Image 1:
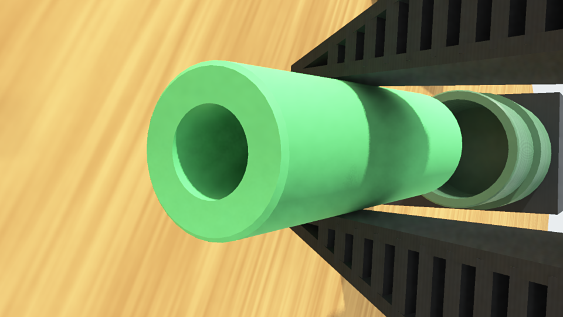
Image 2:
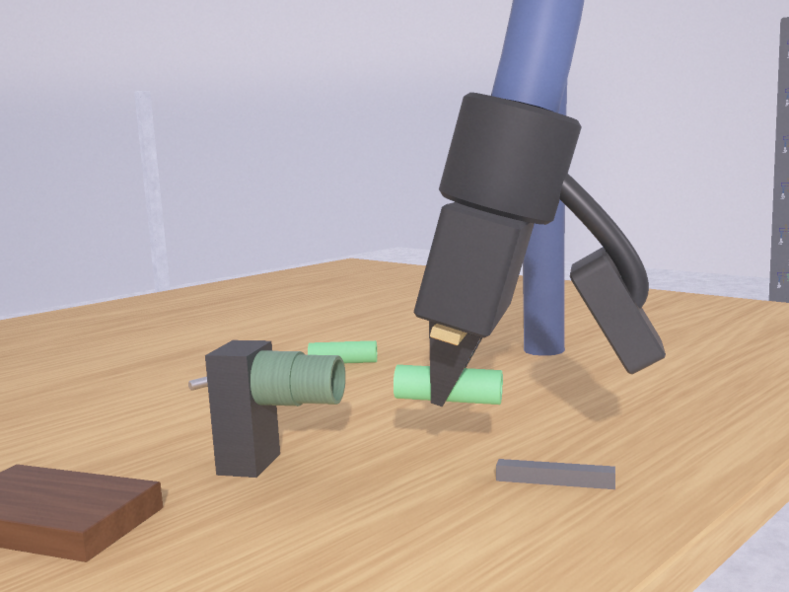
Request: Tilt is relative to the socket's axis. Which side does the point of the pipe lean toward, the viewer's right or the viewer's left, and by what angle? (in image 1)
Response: The viewer's right, 3°
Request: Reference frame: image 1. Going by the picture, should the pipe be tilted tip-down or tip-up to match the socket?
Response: tip-down
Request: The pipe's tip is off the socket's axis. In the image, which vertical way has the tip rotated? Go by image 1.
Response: Up
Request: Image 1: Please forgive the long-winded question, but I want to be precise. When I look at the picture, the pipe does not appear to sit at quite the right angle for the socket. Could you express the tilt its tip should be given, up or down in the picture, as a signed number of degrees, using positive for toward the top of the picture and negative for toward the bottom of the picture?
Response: -3°
